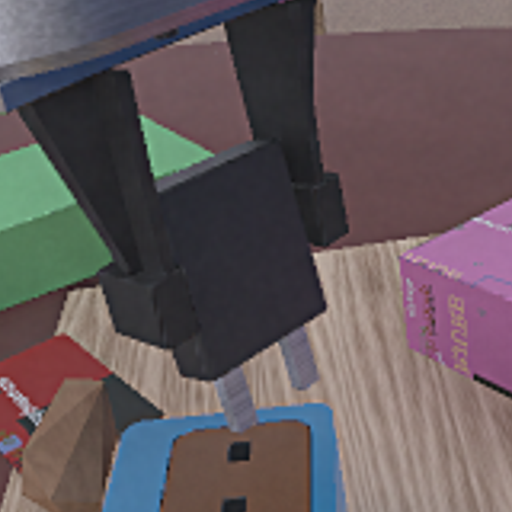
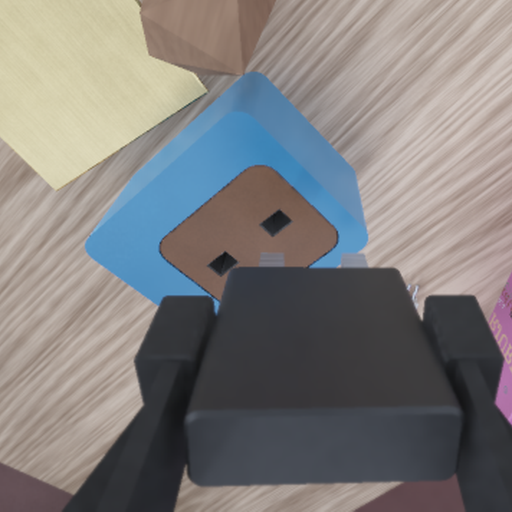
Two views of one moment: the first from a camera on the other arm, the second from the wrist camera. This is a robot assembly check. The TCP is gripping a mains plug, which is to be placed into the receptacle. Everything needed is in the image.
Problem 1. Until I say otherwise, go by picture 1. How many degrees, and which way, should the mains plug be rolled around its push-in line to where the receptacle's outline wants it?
43° counterclockwise.
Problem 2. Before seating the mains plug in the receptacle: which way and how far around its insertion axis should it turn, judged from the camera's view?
counterclockwise 43°
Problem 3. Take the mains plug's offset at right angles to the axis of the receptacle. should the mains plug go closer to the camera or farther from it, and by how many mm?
closer to the camera, 13.3 mm
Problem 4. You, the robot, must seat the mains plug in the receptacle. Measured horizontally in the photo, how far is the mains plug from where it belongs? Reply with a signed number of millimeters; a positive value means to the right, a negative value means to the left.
+13.4 mm
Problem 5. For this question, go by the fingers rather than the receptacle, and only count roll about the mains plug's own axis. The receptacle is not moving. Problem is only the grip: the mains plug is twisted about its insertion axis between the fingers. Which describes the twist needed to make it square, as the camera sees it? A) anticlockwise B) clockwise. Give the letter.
A
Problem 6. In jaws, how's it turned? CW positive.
+2°
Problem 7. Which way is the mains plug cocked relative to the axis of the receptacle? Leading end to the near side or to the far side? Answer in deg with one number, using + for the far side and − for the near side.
-10
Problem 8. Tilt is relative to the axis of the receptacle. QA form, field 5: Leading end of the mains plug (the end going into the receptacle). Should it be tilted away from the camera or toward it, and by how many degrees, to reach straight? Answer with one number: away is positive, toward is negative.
10°
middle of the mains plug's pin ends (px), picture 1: (276, 405)
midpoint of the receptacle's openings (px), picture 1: (236, 478)
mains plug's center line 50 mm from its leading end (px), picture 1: (217, 217)
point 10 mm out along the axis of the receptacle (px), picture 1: (228, 446)
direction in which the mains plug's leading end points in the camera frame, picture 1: [0.27, 0.90, 0.34]
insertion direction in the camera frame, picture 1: [0.14, 0.86, 0.49]
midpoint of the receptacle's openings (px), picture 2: (248, 244)
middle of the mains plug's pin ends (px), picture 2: (312, 258)
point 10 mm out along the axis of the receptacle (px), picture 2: (244, 265)
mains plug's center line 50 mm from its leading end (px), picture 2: (321, 388)
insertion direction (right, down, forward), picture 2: [-0.03, -0.45, 0.89]
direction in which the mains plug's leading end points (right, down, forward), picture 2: [-0.05, -0.26, 0.96]
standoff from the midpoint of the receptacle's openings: 9.7 mm
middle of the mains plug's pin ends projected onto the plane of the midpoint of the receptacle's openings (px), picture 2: (312, 238)
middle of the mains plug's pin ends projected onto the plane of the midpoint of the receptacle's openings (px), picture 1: (282, 436)
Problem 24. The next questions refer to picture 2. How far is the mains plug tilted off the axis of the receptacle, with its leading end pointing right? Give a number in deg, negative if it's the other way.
0
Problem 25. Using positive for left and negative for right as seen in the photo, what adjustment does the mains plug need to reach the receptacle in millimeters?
+18.5 mm
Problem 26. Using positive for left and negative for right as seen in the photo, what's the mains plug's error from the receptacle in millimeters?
-18.5 mm
